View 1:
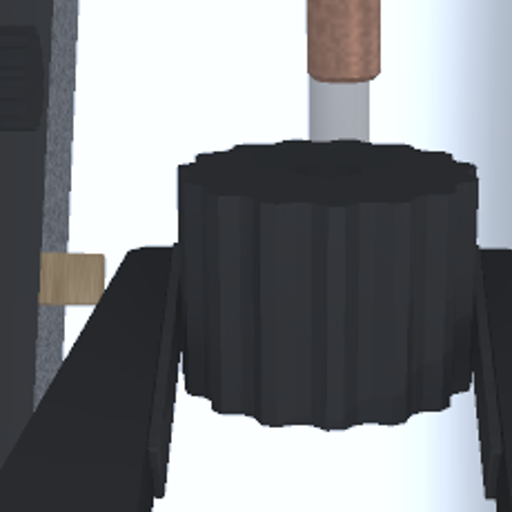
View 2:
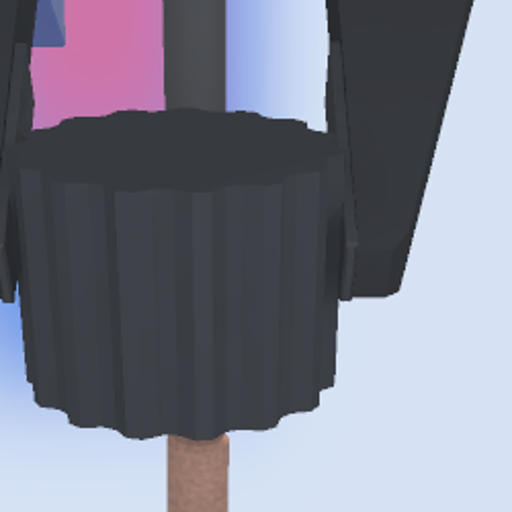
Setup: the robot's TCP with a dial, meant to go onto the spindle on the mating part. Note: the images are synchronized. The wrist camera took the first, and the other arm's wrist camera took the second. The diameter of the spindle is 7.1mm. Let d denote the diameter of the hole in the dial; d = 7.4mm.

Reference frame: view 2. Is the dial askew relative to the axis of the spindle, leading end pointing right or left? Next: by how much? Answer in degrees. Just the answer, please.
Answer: right, 1 degree
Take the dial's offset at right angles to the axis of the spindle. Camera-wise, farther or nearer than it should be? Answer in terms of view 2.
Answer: Nearer
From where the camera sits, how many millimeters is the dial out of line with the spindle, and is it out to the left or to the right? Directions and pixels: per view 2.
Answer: 1.8 mm, to the left
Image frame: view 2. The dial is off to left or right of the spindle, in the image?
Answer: Left
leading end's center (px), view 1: [328, 169]
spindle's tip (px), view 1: [344, 78]
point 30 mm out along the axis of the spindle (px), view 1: [347, 371]
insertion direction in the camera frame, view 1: [-0.01, -0.96, -0.30]
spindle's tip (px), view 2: [198, 434]
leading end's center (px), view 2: [181, 374]
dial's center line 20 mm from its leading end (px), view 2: [177, 176]
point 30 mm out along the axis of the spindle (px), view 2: [199, 162]
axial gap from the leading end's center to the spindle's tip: 1.09 cm
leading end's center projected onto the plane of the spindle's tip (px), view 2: [181, 470]
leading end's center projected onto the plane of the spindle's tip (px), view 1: [326, 64]
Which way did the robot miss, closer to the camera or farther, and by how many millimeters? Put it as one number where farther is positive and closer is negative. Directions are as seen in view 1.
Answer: +8.9 mm
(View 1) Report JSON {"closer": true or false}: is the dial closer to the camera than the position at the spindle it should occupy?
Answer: {"closer": false}
